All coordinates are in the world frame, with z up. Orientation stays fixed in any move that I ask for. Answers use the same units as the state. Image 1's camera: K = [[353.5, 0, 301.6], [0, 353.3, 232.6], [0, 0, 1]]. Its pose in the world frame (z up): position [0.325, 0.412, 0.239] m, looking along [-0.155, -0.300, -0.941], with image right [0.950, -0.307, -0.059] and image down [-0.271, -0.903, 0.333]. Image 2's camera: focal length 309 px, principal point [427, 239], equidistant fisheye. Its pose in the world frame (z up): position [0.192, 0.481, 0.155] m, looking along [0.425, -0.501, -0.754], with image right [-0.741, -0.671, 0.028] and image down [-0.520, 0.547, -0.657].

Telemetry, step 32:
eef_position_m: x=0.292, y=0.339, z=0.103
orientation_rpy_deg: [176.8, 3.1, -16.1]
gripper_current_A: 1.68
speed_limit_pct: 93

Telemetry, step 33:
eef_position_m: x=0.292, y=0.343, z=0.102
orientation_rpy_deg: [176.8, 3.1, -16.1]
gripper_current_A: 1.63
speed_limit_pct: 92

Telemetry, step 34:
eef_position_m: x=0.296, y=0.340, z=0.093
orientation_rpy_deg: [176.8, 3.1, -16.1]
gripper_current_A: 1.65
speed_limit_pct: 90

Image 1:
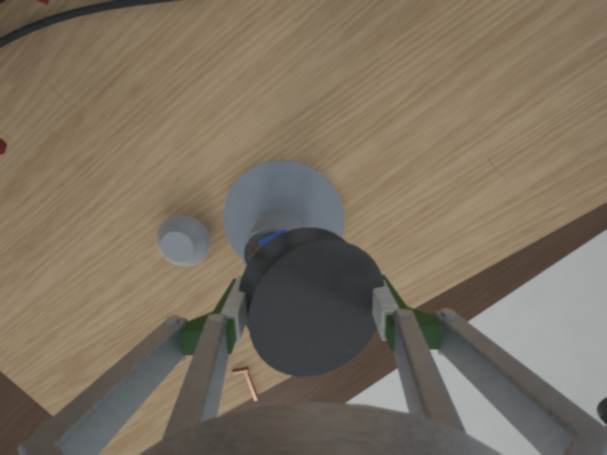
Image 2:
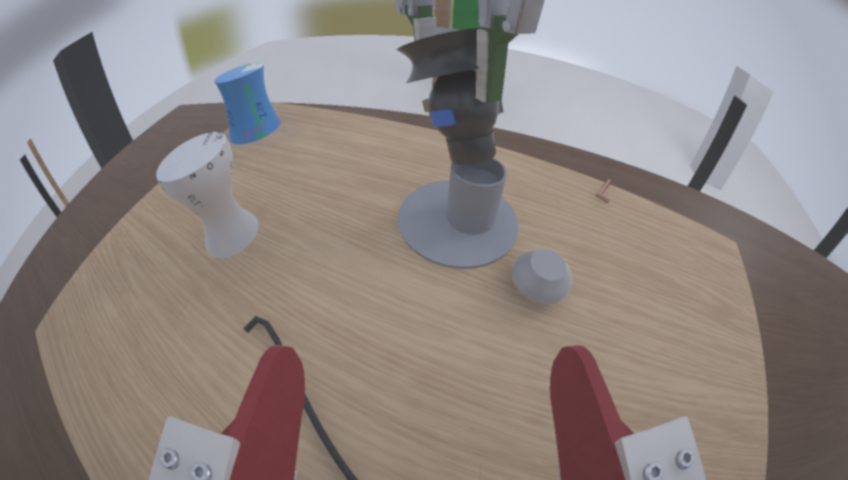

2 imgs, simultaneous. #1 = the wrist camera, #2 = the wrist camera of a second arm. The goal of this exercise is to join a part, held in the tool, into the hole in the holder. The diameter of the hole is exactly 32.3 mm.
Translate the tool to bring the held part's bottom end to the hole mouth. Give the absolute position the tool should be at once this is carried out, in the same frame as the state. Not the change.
x=0.293, y=0.337, z=0.085

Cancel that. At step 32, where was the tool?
x=0.292, y=0.339, z=0.103

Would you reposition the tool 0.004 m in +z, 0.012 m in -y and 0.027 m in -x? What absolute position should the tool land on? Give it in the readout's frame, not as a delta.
x=0.269, y=0.328, z=0.097
